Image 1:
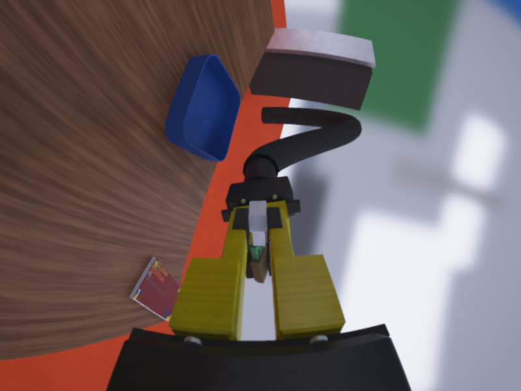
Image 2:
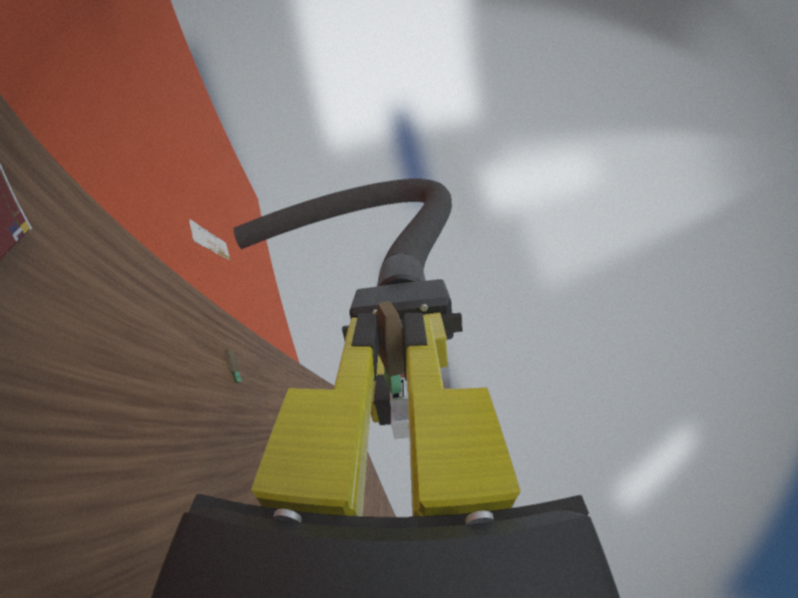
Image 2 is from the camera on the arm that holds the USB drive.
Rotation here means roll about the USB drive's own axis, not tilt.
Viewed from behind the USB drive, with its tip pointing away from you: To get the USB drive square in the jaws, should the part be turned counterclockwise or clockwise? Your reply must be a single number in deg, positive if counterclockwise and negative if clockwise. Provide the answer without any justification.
-17
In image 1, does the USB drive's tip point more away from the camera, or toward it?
Toward
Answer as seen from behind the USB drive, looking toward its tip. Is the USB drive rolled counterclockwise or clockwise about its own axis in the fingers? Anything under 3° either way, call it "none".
Counterclockwise
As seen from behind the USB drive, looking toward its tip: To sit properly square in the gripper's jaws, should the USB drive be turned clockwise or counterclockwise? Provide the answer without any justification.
Clockwise
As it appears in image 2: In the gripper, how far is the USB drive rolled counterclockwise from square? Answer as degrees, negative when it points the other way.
17
